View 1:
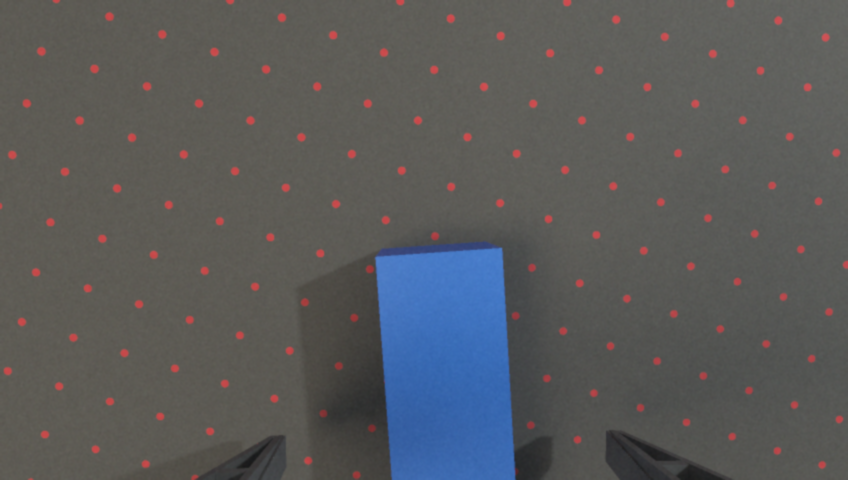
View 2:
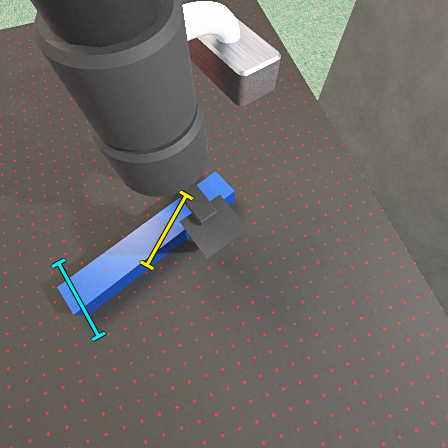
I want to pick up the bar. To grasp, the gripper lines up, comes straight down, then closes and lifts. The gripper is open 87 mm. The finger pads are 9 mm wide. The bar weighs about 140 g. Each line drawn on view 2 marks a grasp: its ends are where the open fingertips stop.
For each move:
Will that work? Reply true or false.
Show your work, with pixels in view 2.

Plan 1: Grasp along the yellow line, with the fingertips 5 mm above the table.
Open fingertips: (146, 265) and (186, 195)
Way in: a finger hits the bar at (142, 262).
Answer: false
